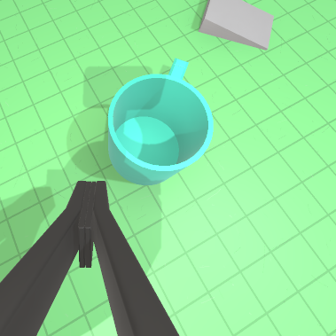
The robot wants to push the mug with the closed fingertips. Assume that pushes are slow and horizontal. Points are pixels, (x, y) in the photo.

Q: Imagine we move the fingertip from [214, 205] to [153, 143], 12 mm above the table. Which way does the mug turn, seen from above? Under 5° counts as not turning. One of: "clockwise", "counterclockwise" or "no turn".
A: no turn
